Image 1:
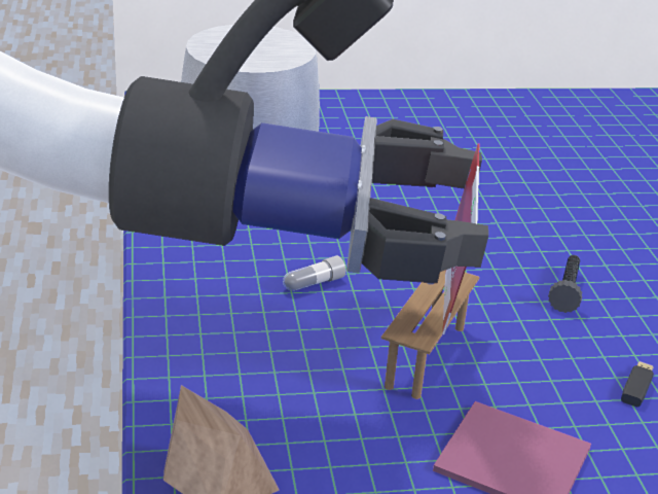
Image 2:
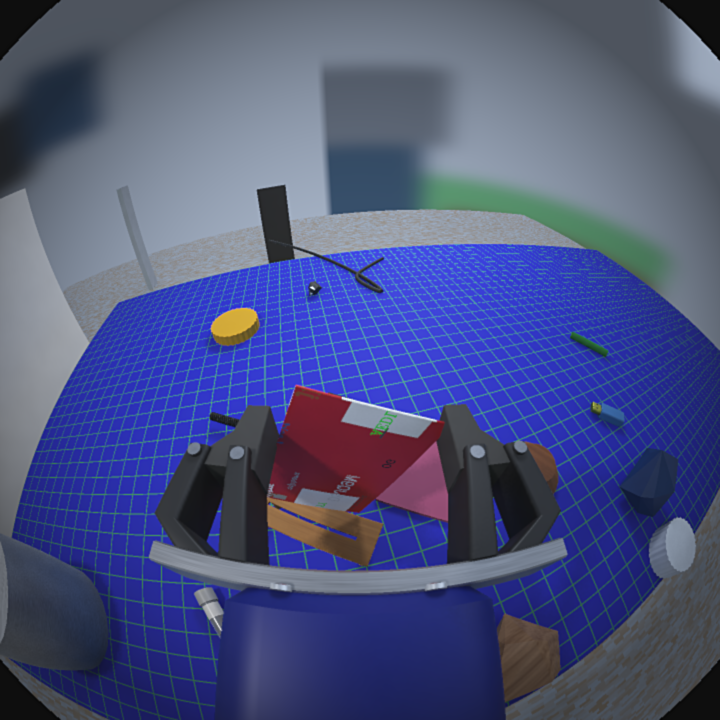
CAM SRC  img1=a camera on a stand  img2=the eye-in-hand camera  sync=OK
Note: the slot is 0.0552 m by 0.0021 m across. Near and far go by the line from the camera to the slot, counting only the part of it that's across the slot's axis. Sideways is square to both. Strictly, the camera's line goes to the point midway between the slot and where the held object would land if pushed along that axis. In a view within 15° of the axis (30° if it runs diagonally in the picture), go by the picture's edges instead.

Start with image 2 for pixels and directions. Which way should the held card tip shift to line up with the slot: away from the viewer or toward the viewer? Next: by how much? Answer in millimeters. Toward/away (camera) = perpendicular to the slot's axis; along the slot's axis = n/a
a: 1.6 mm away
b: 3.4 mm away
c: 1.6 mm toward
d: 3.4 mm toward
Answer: d

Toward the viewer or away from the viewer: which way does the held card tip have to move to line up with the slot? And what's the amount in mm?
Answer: toward, 3.4 mm

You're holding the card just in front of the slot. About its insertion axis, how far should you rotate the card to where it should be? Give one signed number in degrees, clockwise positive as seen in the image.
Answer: +21°

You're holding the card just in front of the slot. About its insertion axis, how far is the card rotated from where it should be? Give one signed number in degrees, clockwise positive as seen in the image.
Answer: -21°

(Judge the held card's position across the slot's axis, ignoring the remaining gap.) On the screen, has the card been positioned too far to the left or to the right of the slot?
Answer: It has been positioned too far to the right.

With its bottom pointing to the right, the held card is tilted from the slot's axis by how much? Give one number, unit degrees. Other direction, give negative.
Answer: -21

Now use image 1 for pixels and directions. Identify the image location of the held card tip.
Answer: [445, 289]

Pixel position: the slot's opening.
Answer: [432, 305]

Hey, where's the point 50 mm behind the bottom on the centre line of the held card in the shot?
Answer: [462, 234]

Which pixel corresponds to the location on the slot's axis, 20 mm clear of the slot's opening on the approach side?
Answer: [436, 273]

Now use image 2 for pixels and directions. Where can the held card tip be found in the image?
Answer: [311, 505]

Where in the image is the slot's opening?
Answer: [310, 521]

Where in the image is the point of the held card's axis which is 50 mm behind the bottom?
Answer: [342, 462]

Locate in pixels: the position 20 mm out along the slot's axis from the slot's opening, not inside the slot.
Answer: [303, 510]

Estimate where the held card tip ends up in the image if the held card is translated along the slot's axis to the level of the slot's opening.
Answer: [315, 512]

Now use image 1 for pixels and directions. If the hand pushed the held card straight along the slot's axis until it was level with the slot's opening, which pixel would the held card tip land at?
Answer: [442, 309]
